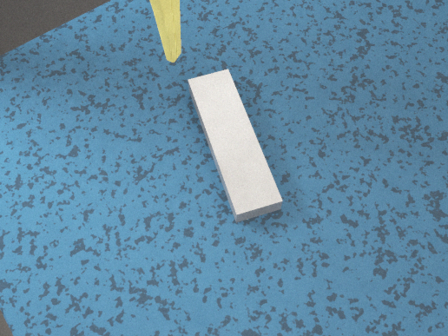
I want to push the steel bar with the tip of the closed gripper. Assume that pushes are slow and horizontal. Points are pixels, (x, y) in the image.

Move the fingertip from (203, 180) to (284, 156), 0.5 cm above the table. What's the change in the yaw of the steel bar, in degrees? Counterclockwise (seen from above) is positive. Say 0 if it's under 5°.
44
